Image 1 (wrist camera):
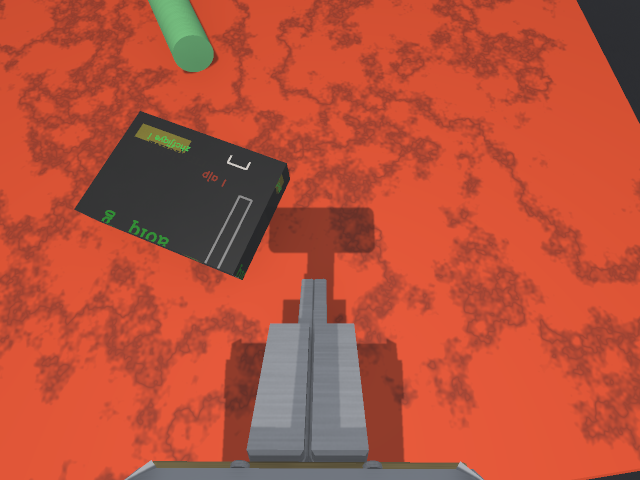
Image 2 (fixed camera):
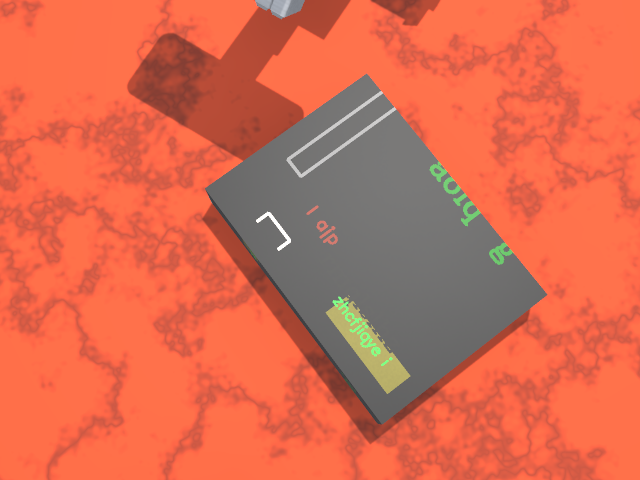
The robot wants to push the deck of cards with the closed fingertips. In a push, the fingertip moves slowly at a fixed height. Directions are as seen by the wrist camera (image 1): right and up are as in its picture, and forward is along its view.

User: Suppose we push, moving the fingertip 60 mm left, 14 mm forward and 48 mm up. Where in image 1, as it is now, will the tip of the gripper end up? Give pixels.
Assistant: (211, 202)

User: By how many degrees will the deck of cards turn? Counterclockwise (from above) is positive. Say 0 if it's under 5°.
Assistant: 0

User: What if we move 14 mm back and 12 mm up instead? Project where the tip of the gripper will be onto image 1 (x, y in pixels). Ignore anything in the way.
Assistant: (313, 270)

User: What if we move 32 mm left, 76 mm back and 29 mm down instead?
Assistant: (194, 436)

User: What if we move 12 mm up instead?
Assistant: (314, 266)

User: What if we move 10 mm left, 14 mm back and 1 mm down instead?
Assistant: (292, 296)
